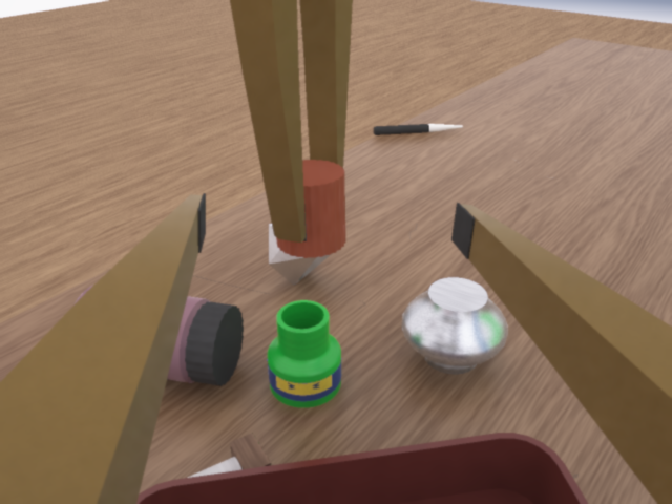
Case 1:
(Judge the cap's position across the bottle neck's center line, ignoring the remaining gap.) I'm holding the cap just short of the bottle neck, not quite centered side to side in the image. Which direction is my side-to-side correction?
Leftward.

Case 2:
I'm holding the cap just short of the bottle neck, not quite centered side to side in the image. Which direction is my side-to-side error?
Rightward.

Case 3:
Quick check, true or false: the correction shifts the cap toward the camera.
True

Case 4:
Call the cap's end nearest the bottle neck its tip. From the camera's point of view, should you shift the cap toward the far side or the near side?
The near side

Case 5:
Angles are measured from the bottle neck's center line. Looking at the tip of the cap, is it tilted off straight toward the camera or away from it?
Toward

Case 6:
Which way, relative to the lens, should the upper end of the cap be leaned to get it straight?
Toward the lens

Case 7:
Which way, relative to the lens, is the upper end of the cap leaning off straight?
Away from the lens
